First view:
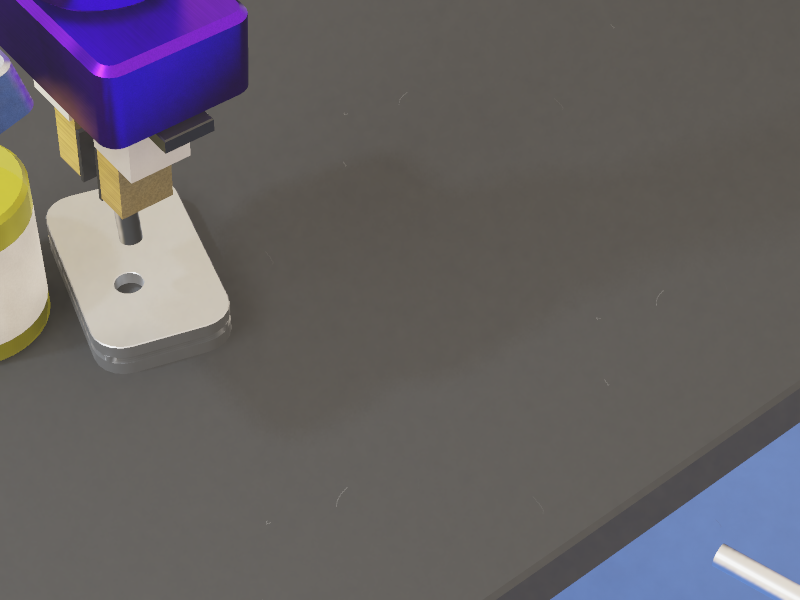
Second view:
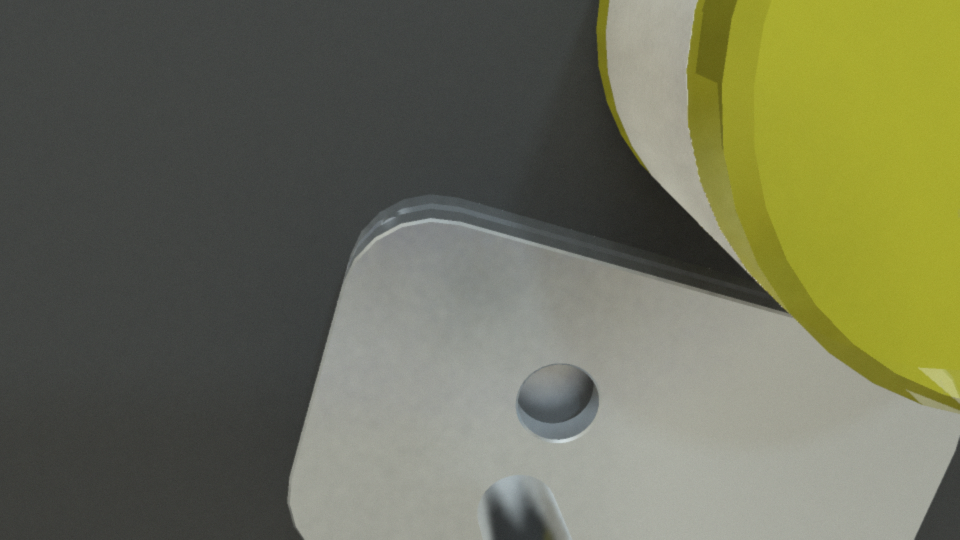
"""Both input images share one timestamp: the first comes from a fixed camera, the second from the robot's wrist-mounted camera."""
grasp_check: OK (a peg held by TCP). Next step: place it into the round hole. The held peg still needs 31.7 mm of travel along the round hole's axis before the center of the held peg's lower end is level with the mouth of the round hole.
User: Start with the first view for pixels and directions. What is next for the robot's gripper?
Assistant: Swing the peg's back end 3° right and 4° closer to the camera, pivoting on its tip. Shift the peg 3 mm left and 8 mm farther from the camera. Then push it straight in.
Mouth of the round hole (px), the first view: (128, 282)
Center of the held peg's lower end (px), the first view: (131, 237)
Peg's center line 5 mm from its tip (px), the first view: (129, 227)
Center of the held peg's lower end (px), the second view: (516, 511)
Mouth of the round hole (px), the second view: (558, 403)
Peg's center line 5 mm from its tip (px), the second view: (524, 533)
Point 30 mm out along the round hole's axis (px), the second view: (589, 510)
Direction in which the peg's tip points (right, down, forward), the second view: [-0.13, -0.28, 0.95]
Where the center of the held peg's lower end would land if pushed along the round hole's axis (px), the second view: (499, 398)
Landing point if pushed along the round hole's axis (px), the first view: (138, 295)
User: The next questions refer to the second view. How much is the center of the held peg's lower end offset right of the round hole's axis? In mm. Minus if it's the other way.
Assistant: -8
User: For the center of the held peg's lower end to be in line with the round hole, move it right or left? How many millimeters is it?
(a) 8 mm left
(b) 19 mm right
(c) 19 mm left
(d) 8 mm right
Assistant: d
